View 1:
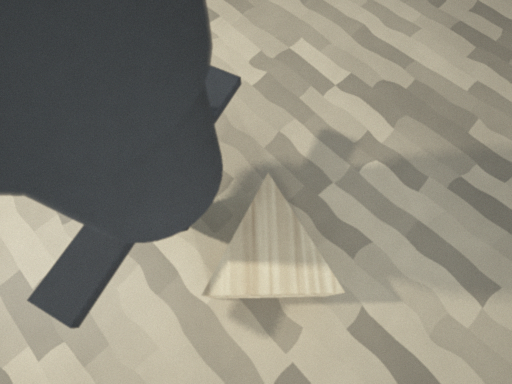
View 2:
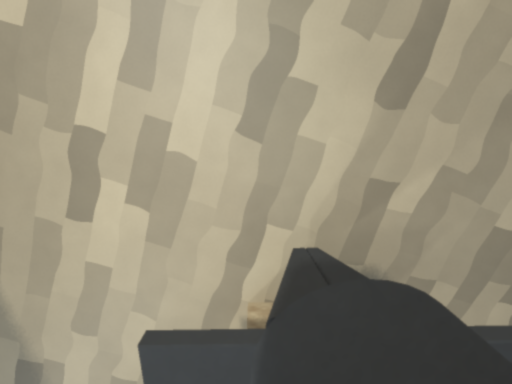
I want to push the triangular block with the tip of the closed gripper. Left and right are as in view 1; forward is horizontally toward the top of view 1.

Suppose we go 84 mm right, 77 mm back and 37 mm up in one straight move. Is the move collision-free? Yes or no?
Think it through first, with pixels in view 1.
Path of the gripper's tip: [185, 216] to [351, 367]
Height above the table: 9 mm to 46 mm
After 33 mm, a finger hits the triangular block at [229, 243].
Answer: No
